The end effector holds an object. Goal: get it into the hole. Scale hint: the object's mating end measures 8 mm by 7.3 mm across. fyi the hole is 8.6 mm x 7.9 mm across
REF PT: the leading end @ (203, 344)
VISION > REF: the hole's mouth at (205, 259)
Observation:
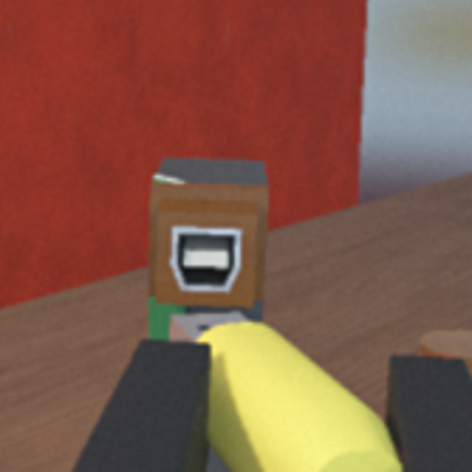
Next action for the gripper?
Tilt the object's tail end 18° left, pivoting on its leading end. Shift the object 1 mm left and 1 mm up in the image. Then slide it straight in.

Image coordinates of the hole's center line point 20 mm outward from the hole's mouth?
(202, 290)

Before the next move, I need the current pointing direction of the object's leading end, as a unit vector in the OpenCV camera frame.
[-0.27, -0.15, 0.95]

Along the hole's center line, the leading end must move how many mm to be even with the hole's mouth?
Can't tell exactly from nearly end-on: probably 30 to 49 mm. A side view would help.

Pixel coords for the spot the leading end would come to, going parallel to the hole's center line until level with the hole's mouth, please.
(211, 265)

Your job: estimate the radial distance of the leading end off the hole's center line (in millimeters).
1 mm

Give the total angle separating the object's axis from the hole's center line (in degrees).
18°
